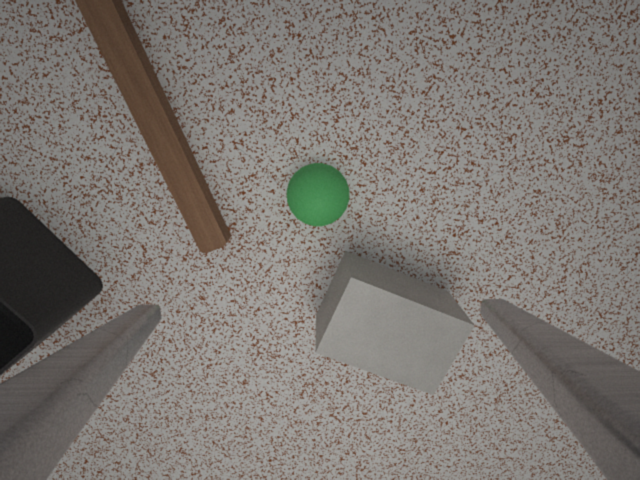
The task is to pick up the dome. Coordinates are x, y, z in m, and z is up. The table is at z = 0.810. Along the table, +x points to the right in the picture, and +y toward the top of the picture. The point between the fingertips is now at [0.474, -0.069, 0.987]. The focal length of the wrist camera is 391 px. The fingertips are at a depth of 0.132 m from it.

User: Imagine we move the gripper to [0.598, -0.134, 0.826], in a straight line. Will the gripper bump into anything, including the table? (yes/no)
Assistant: yes

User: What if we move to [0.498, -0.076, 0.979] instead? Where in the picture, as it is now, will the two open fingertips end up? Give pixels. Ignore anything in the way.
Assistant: [237, 319] and [535, 314]

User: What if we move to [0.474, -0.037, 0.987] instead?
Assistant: [148, 221] and [492, 215]

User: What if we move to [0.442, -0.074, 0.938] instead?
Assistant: [132, 272] and [367, 268]

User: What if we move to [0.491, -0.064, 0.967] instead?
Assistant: [221, 277] and [504, 272]
